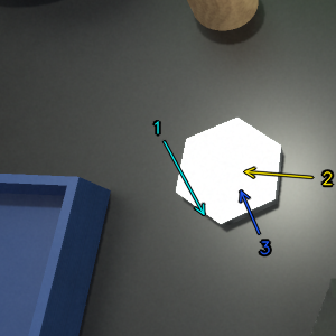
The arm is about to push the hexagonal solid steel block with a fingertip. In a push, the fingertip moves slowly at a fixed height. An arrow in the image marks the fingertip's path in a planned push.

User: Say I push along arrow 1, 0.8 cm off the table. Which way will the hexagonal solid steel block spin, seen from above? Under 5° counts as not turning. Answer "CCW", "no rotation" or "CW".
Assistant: CCW
